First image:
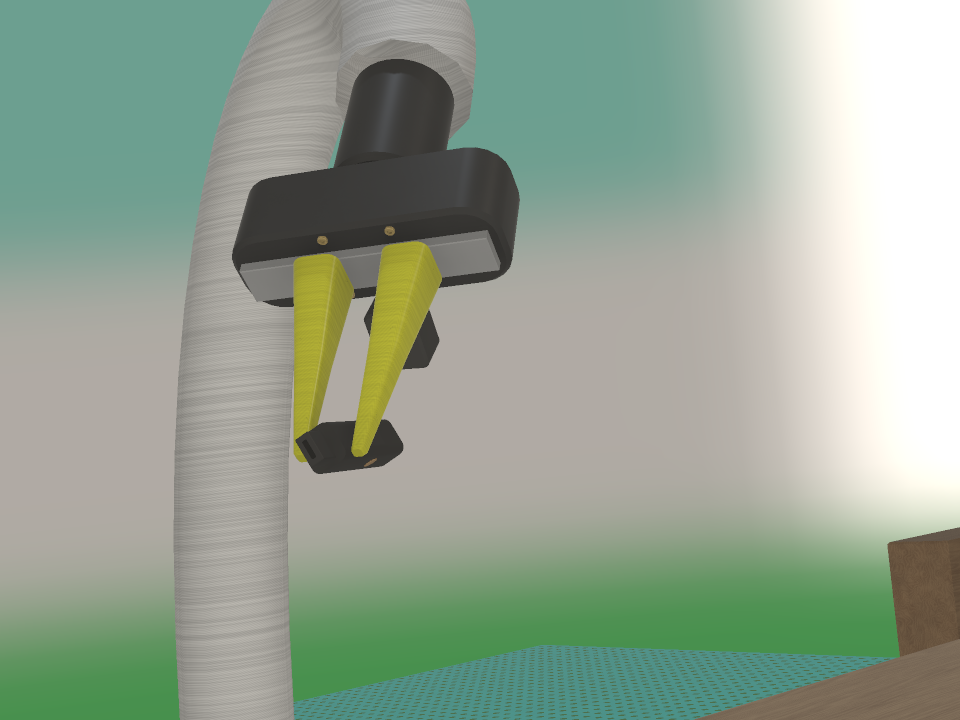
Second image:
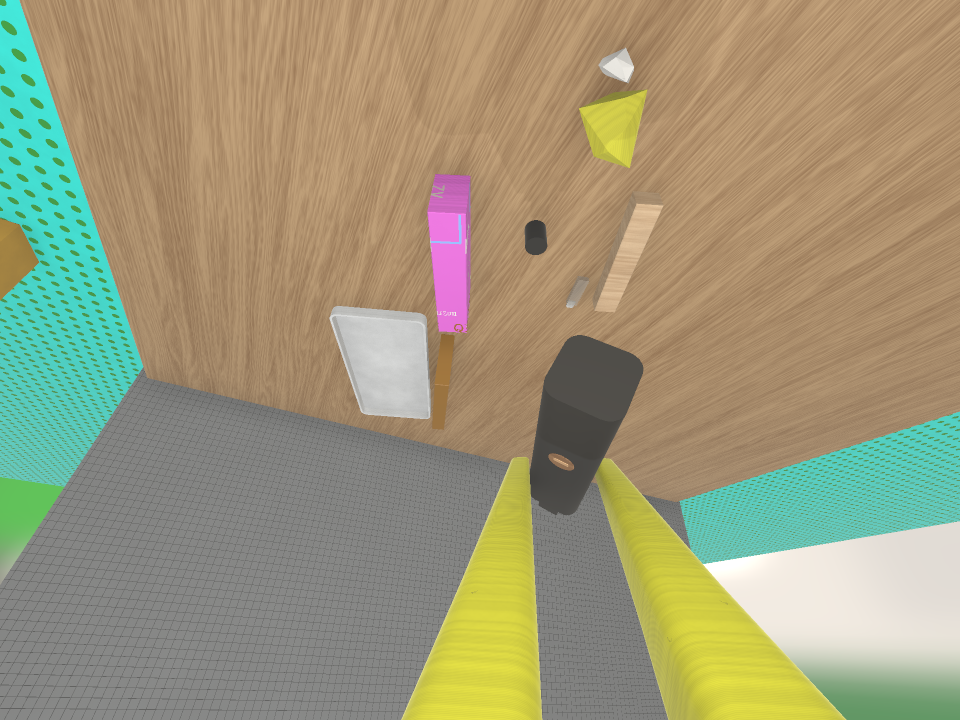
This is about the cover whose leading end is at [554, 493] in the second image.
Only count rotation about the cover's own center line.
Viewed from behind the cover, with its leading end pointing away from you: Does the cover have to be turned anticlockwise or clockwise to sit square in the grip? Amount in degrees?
anticlockwise, 27°
